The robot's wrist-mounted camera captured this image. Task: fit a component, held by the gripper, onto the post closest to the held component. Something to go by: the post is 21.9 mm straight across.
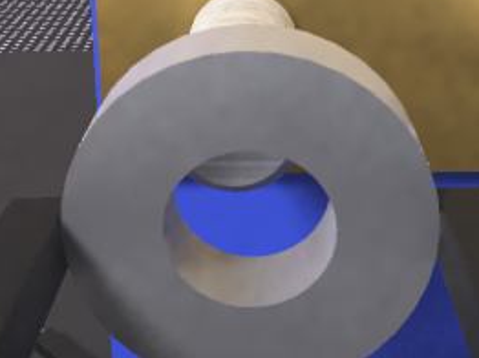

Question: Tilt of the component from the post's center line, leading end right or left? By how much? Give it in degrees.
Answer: 0 degrees

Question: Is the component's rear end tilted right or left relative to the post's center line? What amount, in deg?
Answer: 0 degrees

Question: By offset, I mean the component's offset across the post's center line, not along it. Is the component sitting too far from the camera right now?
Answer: Yes

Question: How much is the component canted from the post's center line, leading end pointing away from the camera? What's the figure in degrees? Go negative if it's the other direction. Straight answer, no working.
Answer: -1

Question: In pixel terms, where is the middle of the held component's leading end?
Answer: (251, 187)

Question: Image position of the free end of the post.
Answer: (233, 132)

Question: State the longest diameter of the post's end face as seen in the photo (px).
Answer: 118 px

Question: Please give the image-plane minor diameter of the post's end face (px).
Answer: 109 px

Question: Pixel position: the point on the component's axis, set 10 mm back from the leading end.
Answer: (249, 222)

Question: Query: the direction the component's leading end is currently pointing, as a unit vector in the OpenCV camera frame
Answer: [0.02, -0.26, 0.96]

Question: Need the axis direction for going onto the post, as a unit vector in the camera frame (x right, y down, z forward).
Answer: [0.02, -0.25, 0.97]

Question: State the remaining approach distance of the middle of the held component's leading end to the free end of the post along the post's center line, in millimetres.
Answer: 7.0 mm
